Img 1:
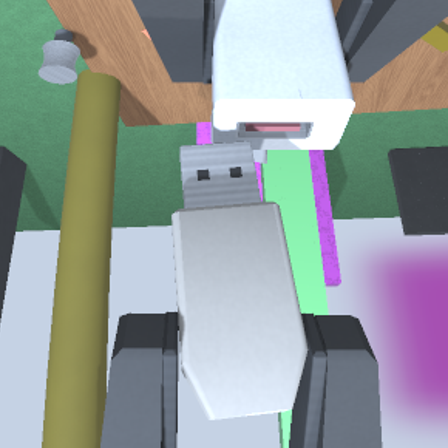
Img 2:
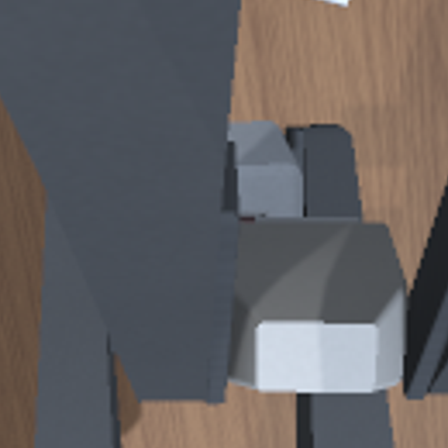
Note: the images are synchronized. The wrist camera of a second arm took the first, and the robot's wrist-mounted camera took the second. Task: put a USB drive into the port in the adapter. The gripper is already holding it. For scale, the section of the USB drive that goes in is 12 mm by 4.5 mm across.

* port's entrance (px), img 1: (273, 130)
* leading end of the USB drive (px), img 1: (214, 148)
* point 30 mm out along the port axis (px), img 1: (293, 316)
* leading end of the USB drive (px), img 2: (306, 235)
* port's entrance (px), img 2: (216, 236)
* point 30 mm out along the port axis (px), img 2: (231, 329)
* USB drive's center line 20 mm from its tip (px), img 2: (310, 291)
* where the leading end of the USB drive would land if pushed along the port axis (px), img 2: (302, 227)
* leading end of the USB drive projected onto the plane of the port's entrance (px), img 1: (214, 131)

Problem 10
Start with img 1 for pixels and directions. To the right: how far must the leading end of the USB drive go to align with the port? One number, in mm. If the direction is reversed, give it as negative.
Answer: 10.4

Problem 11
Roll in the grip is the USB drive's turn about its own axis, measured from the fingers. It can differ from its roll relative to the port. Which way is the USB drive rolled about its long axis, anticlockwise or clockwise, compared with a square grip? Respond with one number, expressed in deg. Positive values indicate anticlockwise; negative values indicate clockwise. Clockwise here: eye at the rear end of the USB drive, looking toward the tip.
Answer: 0

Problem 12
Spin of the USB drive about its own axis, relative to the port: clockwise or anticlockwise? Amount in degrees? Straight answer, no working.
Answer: clockwise, 2°

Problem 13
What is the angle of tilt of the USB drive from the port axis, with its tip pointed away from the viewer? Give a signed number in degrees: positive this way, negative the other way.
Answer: -2

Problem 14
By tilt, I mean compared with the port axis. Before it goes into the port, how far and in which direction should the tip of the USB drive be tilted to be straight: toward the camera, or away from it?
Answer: 2° away from the camera

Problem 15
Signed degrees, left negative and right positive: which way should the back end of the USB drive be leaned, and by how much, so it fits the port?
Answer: -5°

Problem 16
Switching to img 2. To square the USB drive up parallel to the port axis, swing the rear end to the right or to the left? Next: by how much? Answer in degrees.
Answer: right, 5°

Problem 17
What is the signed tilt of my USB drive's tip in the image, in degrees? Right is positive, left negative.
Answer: 5°
